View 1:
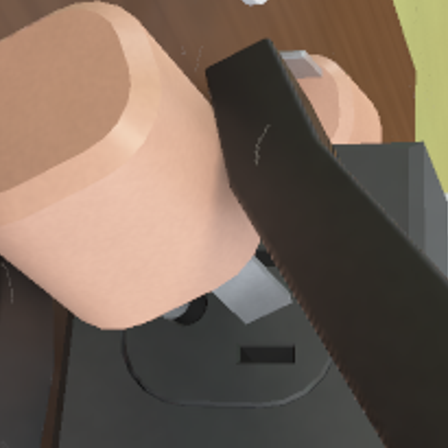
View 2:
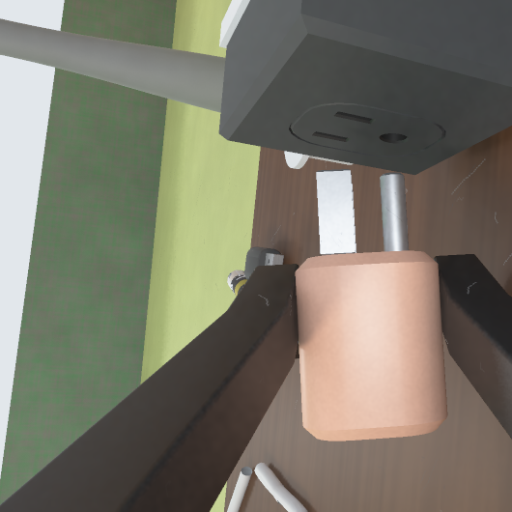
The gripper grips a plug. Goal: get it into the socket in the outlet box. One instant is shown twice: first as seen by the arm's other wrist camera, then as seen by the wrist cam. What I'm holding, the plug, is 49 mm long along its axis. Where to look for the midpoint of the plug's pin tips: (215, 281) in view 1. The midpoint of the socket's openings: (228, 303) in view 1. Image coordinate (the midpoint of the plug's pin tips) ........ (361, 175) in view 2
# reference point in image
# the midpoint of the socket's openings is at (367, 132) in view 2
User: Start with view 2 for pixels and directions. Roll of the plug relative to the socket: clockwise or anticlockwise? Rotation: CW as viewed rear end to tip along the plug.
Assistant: Anticlockwise
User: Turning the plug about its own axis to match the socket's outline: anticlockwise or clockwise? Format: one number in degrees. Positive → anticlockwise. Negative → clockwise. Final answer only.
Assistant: -23
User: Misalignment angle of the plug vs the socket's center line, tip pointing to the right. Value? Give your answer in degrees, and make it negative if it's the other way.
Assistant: -7
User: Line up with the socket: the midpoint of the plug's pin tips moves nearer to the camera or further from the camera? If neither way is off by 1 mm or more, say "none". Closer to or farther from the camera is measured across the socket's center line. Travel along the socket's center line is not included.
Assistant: none
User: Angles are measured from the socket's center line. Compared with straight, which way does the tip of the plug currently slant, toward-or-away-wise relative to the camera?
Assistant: Toward the camera
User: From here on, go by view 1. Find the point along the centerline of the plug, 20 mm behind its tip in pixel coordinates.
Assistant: (147, 215)
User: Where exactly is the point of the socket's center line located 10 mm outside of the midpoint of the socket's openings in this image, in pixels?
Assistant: (207, 274)
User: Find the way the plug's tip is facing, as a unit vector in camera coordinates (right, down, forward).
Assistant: [0.48, 0.56, 0.67]
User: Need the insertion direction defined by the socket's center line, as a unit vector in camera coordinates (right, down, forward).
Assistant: [0.37, 0.57, 0.74]
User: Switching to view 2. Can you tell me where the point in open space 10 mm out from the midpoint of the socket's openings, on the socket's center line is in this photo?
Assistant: (364, 182)
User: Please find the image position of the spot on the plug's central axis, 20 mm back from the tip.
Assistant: (367, 278)
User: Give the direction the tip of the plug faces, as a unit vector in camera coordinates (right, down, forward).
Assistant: [-0.06, -1.00, 0.07]
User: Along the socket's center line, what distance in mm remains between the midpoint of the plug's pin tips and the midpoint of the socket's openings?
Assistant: 9.0 mm
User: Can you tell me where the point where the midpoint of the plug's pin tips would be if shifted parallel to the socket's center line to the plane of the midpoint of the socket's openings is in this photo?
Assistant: (364, 131)
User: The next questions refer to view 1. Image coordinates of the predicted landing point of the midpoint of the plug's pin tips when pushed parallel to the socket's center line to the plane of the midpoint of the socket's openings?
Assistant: (234, 307)
